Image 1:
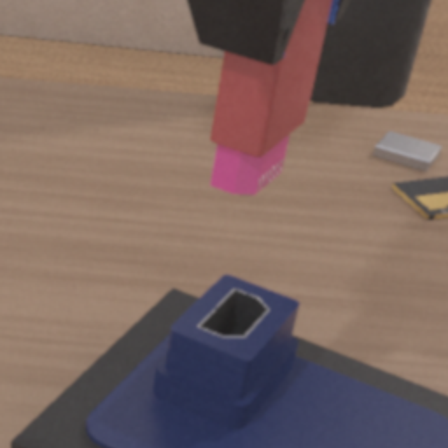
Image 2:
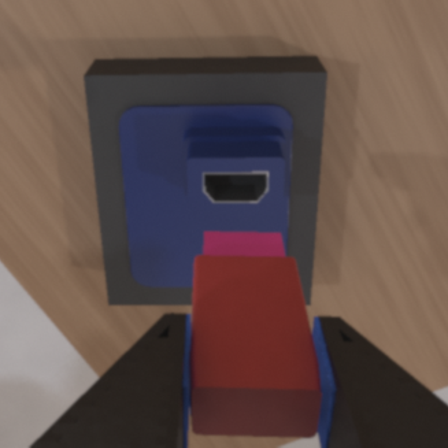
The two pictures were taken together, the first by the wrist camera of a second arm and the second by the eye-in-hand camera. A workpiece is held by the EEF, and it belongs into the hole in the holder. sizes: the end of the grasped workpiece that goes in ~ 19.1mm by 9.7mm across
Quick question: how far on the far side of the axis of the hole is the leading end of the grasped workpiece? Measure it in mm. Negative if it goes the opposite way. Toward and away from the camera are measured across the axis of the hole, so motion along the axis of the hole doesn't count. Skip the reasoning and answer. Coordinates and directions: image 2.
-3.6
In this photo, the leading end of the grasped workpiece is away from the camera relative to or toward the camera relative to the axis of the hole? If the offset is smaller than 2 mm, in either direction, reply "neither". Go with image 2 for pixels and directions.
Toward
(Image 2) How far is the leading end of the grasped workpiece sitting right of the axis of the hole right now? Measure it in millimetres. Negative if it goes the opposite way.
0.3
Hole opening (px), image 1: (236, 315)
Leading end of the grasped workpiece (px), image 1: (249, 177)
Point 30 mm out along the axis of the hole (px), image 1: (258, 207)
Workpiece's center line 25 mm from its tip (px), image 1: (269, 71)
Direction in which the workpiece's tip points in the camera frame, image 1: [-0.04, 0.78, 0.63]
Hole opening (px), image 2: (235, 187)
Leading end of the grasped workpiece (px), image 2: (241, 247)
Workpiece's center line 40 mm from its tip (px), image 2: (252, 378)
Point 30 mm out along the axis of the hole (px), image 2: (240, 244)
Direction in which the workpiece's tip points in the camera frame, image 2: [0.03, -0.38, 0.92]
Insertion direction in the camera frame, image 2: [0.03, -0.38, 0.92]
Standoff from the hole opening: 36.4 mm
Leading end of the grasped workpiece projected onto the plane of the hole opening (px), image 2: (235, 177)
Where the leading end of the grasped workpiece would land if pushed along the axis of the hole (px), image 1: (223, 309)
